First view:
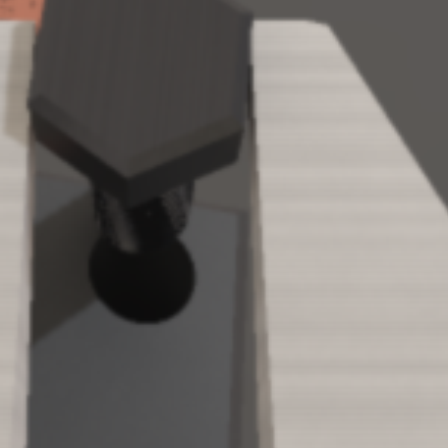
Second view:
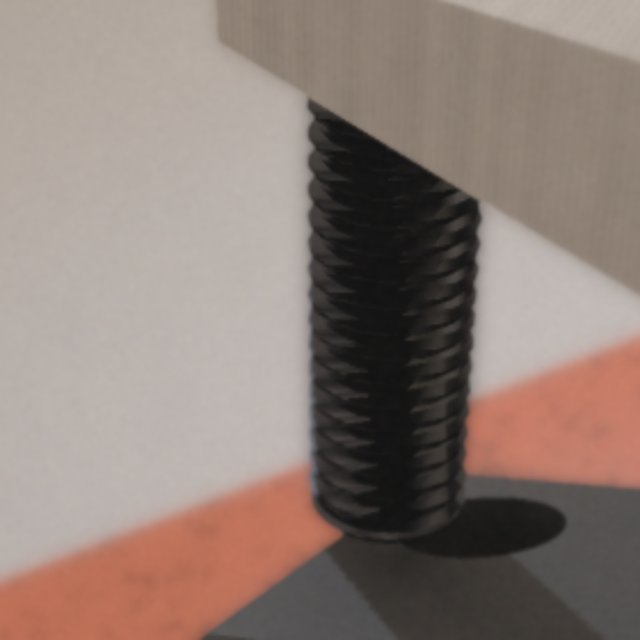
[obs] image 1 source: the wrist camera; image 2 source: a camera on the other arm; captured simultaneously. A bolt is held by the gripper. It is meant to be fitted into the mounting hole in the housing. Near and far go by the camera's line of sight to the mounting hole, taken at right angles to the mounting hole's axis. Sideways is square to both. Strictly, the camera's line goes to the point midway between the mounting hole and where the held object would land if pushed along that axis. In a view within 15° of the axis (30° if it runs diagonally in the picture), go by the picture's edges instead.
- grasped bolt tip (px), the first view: [142, 207]
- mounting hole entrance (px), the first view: [142, 271]
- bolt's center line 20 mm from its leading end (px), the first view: [142, 155]
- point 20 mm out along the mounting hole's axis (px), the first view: [181, 190]
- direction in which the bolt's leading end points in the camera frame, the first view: [0.00, 0.47, 0.88]
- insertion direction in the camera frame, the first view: [-0.21, 0.64, 0.74]
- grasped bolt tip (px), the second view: [387, 501]
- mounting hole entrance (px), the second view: [481, 526]
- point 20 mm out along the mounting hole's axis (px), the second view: [460, 263]
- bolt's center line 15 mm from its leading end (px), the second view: [392, 328]
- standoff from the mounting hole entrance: 1.8 mm
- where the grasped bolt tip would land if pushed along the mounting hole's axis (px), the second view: [389, 522]
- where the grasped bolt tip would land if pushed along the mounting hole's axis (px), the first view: [139, 213]
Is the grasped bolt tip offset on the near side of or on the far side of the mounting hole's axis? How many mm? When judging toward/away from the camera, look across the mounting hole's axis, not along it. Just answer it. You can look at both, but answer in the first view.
6.7 mm to the far side
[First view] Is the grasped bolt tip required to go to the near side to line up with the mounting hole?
yes
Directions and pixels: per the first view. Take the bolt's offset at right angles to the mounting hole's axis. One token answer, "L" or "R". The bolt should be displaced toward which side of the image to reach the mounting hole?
R
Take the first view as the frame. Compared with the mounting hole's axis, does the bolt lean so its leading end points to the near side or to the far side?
far side
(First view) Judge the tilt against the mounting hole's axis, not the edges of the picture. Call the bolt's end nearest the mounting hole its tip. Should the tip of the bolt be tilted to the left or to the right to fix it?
The tip should be tilted to the left.
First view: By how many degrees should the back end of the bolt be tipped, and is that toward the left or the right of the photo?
6°, toward the right.
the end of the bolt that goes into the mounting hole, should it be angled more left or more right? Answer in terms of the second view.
right
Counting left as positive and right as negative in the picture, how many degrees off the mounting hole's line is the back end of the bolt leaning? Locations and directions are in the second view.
-7°
